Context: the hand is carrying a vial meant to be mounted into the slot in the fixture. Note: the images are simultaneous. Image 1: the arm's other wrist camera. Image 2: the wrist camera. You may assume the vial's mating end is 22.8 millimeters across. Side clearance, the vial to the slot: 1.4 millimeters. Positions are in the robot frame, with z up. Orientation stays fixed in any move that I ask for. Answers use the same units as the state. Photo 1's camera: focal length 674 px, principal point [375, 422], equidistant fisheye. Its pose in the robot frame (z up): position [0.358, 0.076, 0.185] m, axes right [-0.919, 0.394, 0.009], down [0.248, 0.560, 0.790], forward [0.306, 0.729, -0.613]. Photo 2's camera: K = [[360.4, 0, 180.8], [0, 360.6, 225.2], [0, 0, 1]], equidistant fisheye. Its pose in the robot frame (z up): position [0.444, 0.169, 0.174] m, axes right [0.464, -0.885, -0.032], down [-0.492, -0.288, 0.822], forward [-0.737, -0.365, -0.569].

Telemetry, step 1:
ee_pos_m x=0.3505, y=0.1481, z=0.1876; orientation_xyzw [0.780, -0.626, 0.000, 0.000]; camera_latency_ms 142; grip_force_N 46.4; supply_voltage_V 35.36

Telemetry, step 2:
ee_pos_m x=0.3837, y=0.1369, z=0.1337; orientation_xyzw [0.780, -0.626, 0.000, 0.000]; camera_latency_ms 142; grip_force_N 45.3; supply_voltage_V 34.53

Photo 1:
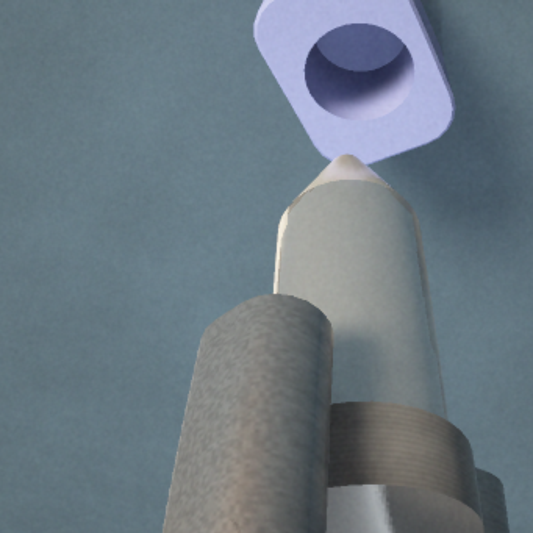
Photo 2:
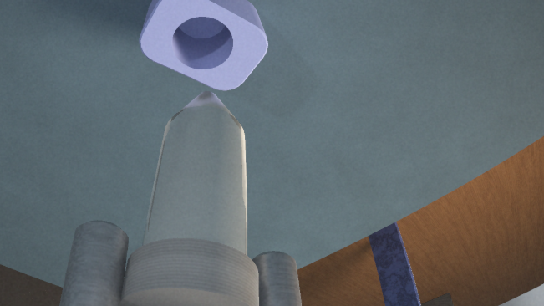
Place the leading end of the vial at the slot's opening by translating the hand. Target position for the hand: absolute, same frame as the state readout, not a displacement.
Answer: x=0.3817, y=0.1370, z=0.0903
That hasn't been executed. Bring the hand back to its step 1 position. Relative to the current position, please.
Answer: x=-0.0332, y=0.0112, z=0.0539
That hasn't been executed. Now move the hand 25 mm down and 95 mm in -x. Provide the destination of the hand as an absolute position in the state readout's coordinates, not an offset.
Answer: x=0.2887, y=0.1369, z=0.1087
